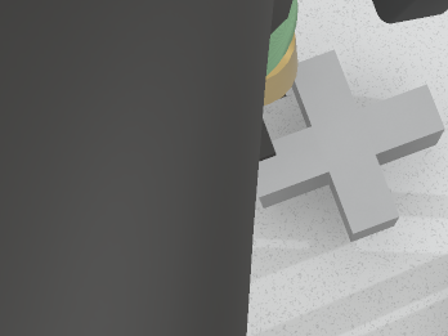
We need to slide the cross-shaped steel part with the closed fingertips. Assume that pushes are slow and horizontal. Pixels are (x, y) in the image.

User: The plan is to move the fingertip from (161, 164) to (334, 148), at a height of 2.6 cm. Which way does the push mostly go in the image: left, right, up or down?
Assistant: right

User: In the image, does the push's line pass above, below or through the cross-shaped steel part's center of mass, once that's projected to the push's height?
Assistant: Through it

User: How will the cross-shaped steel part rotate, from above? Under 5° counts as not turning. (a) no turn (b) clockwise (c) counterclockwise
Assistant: a
